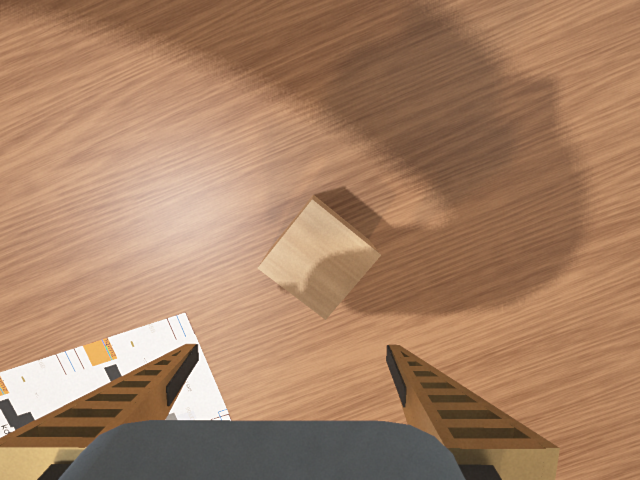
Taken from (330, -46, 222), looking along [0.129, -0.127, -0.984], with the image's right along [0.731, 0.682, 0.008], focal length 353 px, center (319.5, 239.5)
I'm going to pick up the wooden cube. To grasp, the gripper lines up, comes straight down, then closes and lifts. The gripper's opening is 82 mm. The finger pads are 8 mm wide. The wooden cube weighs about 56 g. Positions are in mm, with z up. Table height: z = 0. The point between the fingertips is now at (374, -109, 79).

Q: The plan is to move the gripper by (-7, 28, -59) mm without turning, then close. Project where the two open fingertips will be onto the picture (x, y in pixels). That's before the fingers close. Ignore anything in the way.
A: (253, 262) and (392, 263)

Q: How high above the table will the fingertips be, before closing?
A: 20 mm

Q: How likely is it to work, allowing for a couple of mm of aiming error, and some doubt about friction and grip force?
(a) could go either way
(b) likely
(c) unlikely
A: b

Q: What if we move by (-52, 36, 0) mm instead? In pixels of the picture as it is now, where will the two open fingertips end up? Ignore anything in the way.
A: (155, 209) and (358, 211)

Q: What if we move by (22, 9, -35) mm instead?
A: (262, 334) and (414, 335)

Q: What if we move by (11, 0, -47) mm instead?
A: (241, 323) and (384, 324)

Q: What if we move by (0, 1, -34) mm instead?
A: (221, 318) and (375, 319)

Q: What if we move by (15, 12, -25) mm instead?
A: (253, 329) and (414, 330)

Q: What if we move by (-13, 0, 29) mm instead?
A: (144, 369) and (376, 370)

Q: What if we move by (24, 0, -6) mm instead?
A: (243, 377) and (420, 378)
